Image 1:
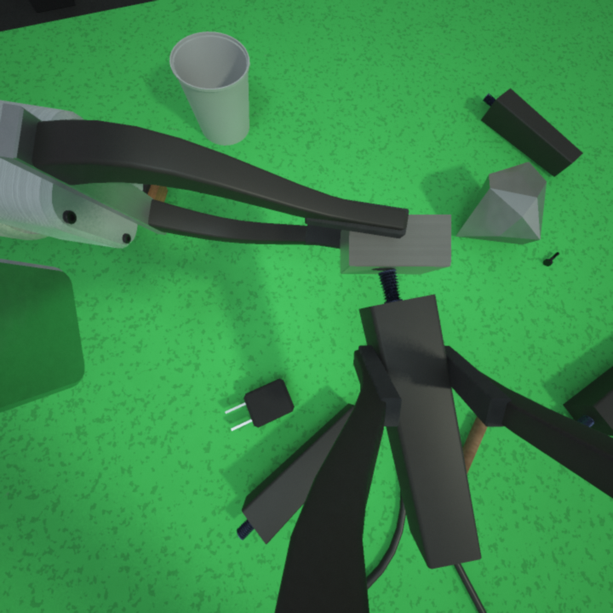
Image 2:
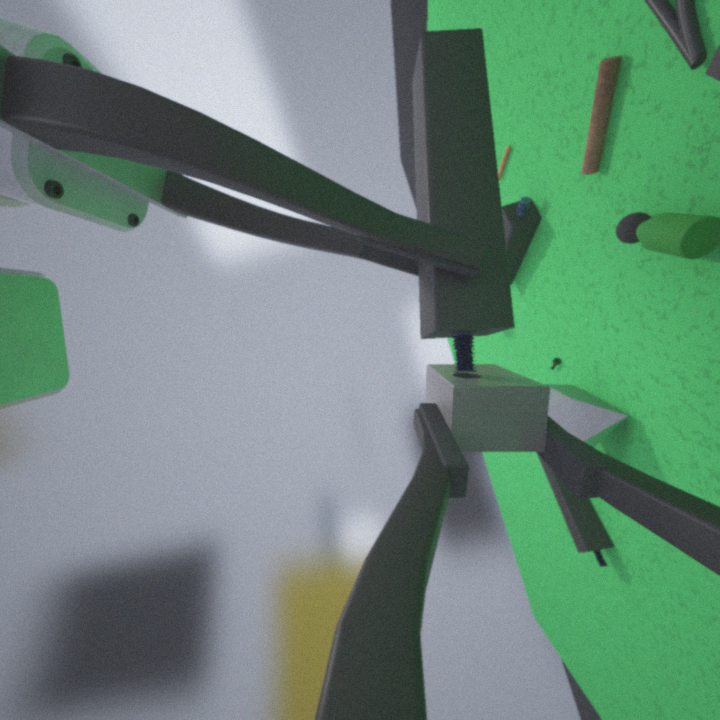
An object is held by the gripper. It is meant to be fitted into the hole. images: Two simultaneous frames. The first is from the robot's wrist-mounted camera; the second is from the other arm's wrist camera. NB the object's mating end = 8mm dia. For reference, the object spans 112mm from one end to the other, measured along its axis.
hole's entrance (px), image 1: [383, 269]
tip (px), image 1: [386, 271]
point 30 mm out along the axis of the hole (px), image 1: [382, 340]
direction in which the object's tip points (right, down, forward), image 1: [-0.19, -0.98, 0.05]
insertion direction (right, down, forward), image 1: [0.00, -1.00, 0.00]
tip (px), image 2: [465, 372]
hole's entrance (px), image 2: [466, 375]
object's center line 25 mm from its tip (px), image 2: [460, 300]
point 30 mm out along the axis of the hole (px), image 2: [471, 285]
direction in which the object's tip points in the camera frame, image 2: [0.05, 1.00, -0.04]
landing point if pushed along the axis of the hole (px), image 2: [465, 374]
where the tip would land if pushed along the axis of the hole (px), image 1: [386, 269]
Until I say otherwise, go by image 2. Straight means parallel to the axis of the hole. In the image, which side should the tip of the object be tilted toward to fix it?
Left
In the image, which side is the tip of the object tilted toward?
Right
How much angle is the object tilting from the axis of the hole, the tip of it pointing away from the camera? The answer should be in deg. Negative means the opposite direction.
-10
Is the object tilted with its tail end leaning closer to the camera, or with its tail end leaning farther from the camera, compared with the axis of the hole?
farther
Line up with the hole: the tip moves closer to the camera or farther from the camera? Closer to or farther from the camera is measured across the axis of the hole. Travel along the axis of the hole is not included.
closer
